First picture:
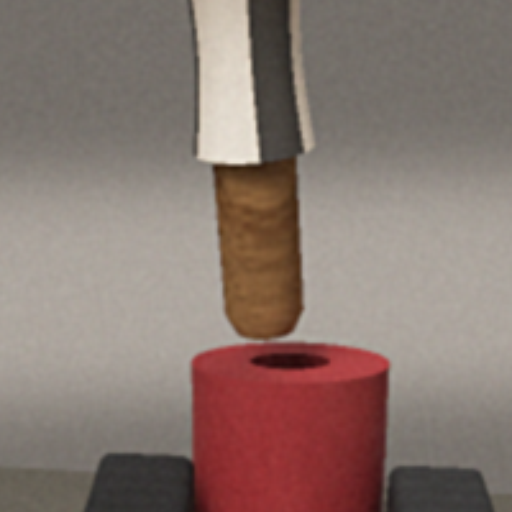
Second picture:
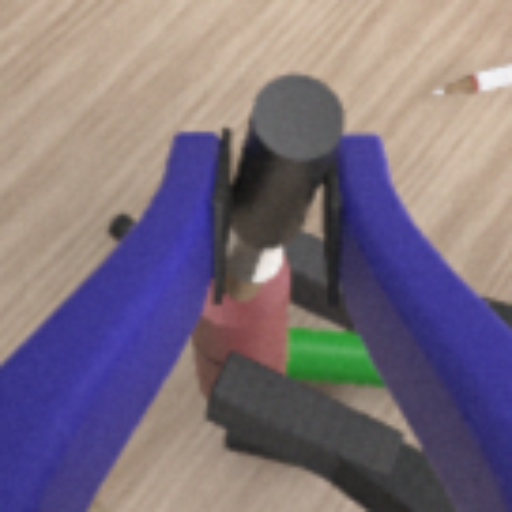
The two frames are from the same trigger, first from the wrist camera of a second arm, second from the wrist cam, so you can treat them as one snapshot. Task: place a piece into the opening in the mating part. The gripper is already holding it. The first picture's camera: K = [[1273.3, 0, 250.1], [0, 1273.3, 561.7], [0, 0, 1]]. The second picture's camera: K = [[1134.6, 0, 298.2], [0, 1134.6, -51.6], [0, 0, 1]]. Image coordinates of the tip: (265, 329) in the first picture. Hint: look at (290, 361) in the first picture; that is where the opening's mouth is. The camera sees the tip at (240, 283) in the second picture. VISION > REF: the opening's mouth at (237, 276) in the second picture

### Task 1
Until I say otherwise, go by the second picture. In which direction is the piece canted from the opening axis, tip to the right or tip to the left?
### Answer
Left
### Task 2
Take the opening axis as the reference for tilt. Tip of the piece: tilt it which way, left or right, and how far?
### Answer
7.1° to the right
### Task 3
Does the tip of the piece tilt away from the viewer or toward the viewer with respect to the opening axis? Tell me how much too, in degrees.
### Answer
Away, 8.1°
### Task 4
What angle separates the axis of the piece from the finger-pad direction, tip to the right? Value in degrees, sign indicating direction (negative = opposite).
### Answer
-7.6
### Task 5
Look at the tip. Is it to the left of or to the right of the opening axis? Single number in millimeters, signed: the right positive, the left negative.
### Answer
0
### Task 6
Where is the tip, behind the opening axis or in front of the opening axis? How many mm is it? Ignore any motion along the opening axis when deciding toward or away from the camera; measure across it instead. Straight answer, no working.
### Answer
In front, 3 mm
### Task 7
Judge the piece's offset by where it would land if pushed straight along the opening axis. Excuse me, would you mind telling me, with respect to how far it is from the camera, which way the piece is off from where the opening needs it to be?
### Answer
Too near the camera
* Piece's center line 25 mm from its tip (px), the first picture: (245, 28)
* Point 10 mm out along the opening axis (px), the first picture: (292, 248)
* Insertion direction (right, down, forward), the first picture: [0.00, 0.94, 0.35]
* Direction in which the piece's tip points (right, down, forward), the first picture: [0.07, 0.86, 0.51]
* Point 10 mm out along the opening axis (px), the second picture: (236, 249)
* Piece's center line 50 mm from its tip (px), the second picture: (282, 162)
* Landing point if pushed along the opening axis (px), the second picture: (240, 291)
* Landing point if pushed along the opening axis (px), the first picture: (265, 364)
